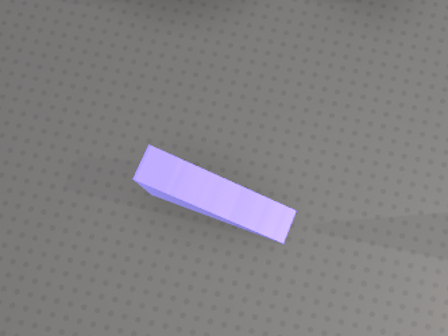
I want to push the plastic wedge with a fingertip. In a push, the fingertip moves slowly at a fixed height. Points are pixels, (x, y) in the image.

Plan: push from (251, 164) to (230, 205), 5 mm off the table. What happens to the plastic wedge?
It slides, and turns clockwise by about 30° (seen from above).
